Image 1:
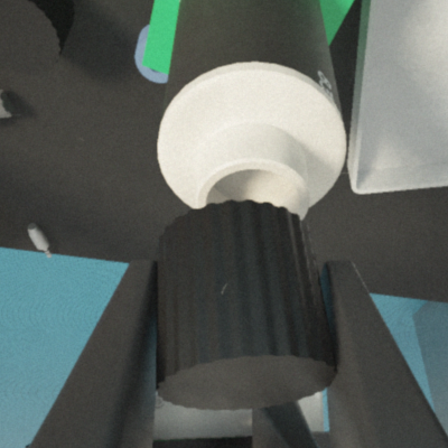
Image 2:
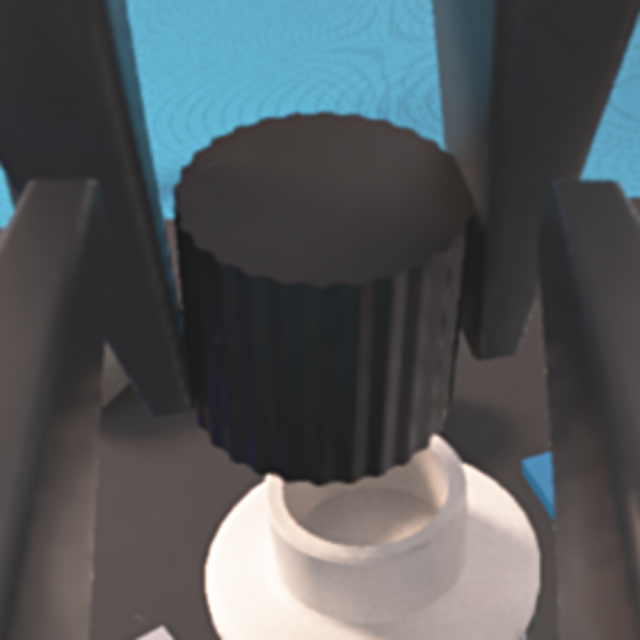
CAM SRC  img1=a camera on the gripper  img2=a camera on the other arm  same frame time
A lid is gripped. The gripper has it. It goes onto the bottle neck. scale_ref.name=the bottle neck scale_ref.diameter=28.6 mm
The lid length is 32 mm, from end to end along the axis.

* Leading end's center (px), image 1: [234, 250]
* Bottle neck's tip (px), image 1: [252, 206]
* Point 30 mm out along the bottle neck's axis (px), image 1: [254, 308]
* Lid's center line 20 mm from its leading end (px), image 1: [242, 332]
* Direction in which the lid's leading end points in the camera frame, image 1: [-0.08, -0.89, 0.45]
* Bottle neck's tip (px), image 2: [365, 484]
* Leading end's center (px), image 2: [321, 386]
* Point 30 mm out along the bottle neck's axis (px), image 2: [349, 313]
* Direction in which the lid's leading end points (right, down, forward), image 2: [-0.01, 0.76, 0.64]
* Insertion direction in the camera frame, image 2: [0.09, 0.81, 0.58]
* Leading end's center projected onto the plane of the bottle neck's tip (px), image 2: [331, 475]
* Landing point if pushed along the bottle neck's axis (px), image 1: [235, 197]
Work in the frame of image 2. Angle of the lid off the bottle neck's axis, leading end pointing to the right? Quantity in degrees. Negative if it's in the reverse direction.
-5.3
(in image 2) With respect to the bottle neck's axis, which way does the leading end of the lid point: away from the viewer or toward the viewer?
Away
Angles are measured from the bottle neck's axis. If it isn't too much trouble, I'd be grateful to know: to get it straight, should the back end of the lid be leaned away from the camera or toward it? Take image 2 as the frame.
Away
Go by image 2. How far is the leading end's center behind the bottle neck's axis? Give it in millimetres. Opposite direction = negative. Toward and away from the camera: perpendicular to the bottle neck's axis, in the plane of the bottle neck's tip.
2
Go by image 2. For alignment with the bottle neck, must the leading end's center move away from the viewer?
No
